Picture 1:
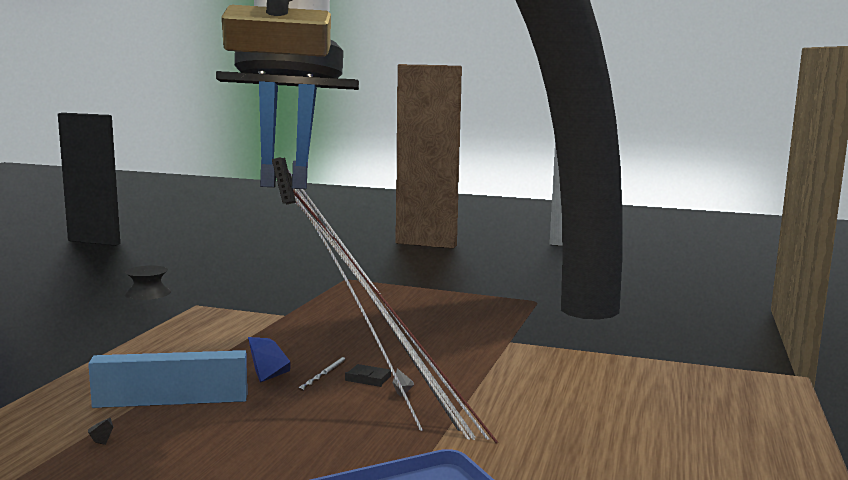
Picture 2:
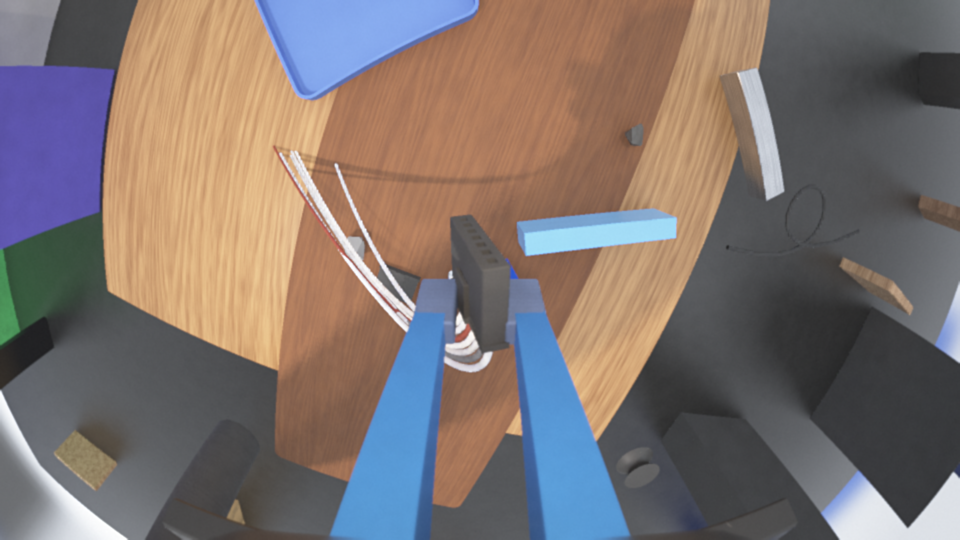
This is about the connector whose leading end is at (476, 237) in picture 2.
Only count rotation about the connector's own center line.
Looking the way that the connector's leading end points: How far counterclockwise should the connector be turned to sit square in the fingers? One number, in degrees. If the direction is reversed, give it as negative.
17
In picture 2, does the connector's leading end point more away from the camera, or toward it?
Toward
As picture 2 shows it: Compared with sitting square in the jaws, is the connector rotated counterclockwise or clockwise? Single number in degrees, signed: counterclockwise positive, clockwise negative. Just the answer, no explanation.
17
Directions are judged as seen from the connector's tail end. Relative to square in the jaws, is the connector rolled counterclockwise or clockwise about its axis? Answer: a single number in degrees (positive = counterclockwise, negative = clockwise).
-17
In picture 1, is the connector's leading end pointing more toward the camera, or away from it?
Toward
